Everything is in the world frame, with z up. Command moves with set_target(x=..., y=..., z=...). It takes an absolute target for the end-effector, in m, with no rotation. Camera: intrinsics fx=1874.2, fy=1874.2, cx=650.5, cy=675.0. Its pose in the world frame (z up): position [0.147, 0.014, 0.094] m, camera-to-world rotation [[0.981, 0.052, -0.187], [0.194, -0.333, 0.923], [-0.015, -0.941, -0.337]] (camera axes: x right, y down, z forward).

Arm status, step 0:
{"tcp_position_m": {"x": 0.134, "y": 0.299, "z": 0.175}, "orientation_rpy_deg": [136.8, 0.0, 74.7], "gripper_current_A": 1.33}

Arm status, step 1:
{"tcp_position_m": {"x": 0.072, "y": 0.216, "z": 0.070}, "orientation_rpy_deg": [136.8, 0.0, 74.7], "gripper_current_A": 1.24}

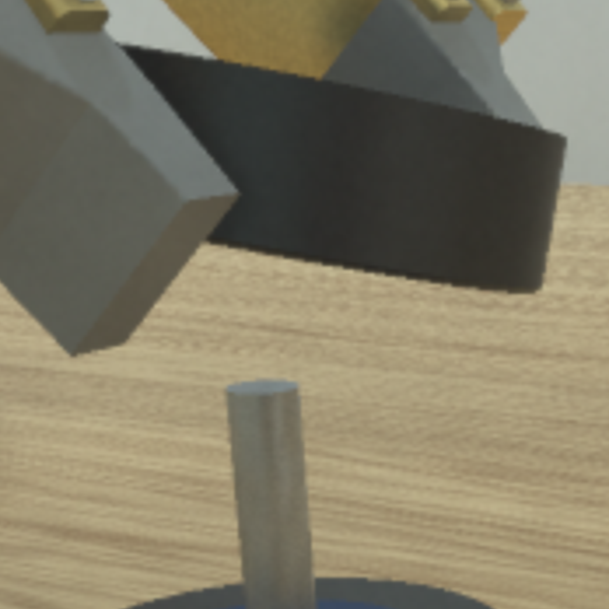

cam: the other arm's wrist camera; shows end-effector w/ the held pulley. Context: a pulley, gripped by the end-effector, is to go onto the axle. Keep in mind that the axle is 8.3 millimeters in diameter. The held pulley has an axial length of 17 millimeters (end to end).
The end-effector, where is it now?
{"x": 0.072, "y": 0.216, "z": 0.070}
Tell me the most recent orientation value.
[136.8, 0.0, 74.7]
